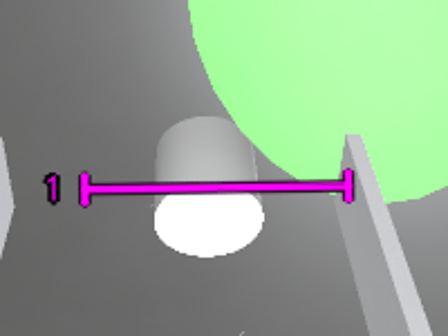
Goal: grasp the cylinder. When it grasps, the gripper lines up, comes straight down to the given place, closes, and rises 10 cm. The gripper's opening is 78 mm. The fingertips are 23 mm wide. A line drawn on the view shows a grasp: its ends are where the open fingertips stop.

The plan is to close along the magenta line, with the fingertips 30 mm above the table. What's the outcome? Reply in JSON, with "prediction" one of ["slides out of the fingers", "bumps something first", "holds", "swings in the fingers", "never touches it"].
{"prediction": "never touches it"}
